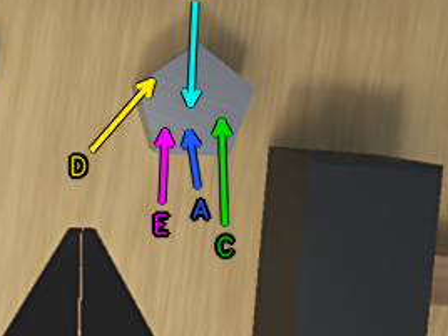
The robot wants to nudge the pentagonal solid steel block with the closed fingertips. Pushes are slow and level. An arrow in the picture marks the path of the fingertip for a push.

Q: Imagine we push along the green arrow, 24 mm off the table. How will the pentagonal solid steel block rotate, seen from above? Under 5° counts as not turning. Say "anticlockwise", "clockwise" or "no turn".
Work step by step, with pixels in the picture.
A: The push goes from [224, 223] to [221, 120].
In the picture, it goes mostly up.
The center of mass is at [188, 105].
The push's line passes right of the center of mass.
Pushing up, right of the center of mass, turns it counterclockwise.
Answer: anticlockwise
